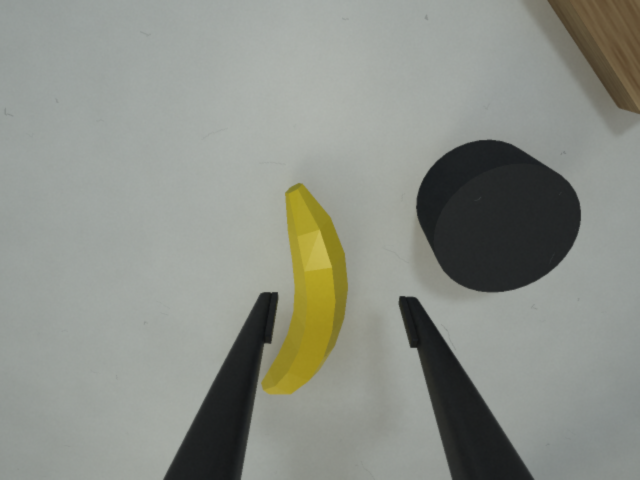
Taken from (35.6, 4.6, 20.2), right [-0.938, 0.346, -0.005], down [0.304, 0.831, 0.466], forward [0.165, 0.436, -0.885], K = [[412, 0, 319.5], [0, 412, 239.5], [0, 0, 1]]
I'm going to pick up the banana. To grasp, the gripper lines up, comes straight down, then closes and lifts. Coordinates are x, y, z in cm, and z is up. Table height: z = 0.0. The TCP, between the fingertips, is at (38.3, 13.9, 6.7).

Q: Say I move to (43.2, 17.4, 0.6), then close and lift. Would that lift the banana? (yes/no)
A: no
